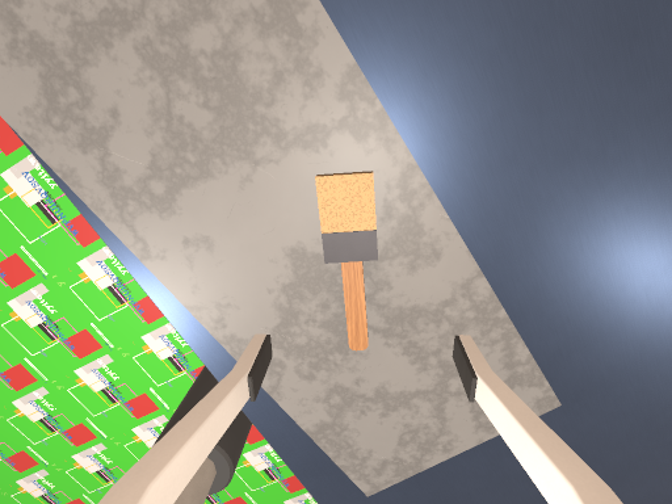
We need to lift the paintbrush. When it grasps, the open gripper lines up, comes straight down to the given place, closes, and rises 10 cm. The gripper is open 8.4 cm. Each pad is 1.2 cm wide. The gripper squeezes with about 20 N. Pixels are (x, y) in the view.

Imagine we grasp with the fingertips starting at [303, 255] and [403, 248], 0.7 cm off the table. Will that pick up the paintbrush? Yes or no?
Yes
